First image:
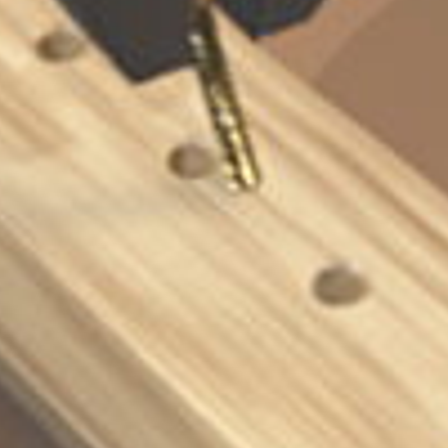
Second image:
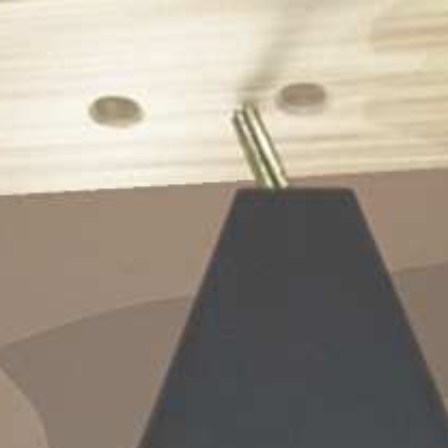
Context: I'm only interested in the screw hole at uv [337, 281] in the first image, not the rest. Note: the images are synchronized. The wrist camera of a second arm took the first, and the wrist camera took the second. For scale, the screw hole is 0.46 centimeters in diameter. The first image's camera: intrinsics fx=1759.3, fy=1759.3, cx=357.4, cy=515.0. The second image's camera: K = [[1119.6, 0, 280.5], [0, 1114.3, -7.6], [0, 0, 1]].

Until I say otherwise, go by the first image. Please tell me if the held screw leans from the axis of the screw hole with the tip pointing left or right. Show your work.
Tip at [247, 184]
10 mm back along its center line: [215, 82]
If it were straight, that would be at [252, 93]
The difference has a component of 38.1 px left
At about 12.21 px/mm, that's 38.1 / 12.21 = 3.1 mm
Its tail end leans asin(3.1 / 10) = 18° that way, so its tip points right
Answer: Right

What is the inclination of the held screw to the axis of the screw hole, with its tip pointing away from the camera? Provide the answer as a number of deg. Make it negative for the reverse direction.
-10

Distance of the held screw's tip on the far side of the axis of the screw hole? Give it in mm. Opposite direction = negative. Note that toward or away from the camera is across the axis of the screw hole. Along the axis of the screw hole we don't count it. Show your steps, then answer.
The first image: tip at [247, 184], screw hole at [337, 281]
The second image: tip at [243, 114], screw hole at [116, 112]
Let g be the gap along the axis, d the offset away from the first image's camera, and s the offset to the right in the first image
s ≈ -8.4 mm
In the first image it looks 7.3 mm out along the axis: 0.7 g + 0.71 d + 0.03 s = 7.3
In the second image it looks 12.7 mm across the axis (right is positive): 0.88 d - 0.47 s = 12.7
Solving: g = 0.7 mm, d = 9.9 mm
Answer: 9.9

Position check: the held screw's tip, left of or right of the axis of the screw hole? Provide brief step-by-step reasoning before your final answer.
Tip at [247, 184], screw hole at [337, 281]
Gap along the axis ≈ 0.6 mm
Pushed straight in, it lands at [246, 190]
Its miss has a component of 98.6 px left
Scale that way ≈ 11.78 px/mm
Offset = 98.6 / 11.78 = 8.4 mm
Answer: Left
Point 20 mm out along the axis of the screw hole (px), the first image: [360, 93]
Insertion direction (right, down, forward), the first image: [-0.09, 0.59, 0.80]
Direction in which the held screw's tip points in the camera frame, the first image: [0.22, 0.72, 0.66]
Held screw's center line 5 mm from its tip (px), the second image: [259, 150]
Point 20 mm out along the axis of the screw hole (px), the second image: [94, 295]
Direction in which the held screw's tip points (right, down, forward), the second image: [-0.33, -0.62, 0.72]
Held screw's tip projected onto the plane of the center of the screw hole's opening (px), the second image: [243, 109]

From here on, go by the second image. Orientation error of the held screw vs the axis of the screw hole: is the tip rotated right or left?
Left

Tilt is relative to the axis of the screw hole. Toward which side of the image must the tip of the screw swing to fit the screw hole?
Right

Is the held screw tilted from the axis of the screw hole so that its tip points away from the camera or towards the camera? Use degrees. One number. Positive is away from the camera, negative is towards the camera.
11

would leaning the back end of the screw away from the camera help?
yes
